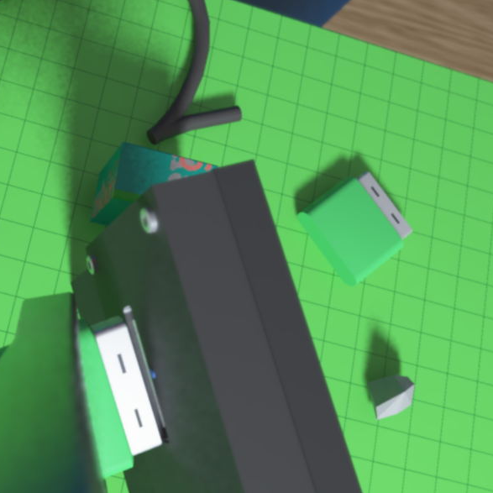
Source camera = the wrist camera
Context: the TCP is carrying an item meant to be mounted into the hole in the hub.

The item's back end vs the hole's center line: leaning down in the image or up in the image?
Down

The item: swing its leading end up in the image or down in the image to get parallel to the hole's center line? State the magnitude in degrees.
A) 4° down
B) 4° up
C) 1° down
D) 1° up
A

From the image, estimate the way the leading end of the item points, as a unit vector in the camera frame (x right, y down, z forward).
[0.93, -0.32, 0.15]

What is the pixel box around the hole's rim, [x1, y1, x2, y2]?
[122, 305, 170, 443]

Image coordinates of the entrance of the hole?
x=145, y=373

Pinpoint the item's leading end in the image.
x=140, y=380

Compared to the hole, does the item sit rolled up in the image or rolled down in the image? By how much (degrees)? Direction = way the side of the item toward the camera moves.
22° down

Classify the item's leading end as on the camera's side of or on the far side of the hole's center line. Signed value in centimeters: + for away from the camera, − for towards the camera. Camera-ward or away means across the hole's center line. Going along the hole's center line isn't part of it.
-0.1

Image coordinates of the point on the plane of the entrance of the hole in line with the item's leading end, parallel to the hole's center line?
x=148, y=377

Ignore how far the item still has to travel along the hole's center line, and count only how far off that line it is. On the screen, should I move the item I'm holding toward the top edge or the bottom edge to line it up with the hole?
top

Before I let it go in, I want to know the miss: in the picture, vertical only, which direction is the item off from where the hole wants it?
Down

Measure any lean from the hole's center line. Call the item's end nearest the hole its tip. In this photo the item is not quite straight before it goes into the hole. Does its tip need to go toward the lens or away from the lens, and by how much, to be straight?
Away from the lens, 5°

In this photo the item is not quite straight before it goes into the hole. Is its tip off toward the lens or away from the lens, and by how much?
Toward the lens, 5°

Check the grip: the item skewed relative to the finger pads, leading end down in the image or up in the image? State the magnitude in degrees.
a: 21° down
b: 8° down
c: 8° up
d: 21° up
c

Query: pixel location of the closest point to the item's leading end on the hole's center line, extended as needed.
x=137, y=376

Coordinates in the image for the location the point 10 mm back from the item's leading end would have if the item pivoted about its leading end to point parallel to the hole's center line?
x=99, y=392

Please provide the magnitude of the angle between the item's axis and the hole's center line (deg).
7
